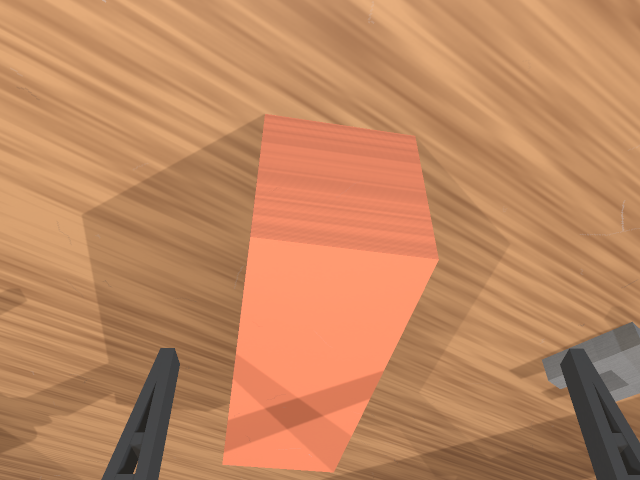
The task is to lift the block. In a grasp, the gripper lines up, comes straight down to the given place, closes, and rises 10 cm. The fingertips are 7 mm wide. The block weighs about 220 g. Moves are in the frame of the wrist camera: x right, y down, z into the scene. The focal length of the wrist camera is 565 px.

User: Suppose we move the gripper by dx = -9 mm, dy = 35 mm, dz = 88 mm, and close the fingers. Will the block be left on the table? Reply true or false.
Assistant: false
